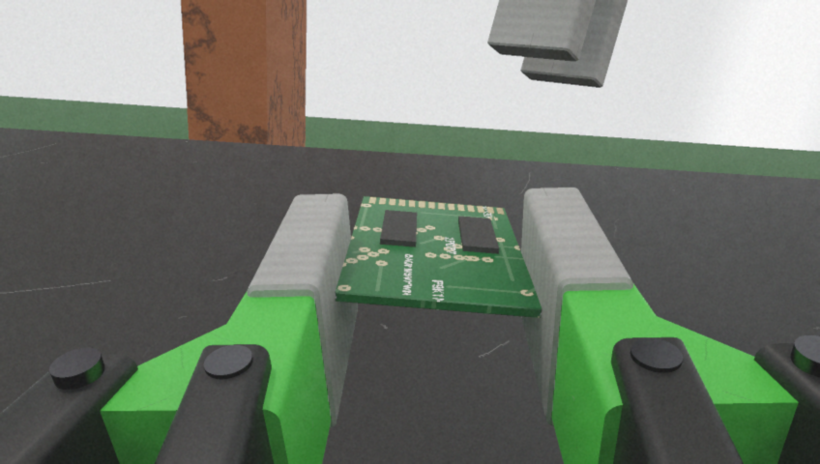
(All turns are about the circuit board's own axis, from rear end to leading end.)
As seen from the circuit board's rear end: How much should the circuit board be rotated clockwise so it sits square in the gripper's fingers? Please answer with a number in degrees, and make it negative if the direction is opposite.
-7

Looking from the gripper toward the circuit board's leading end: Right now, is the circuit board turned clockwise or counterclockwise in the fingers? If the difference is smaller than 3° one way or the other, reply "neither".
Clockwise

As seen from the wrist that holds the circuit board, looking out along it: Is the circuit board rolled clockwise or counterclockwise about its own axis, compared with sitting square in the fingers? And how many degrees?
Clockwise, 7°

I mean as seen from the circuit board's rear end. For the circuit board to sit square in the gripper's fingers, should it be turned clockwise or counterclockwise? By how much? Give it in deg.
Counterclockwise, 7°
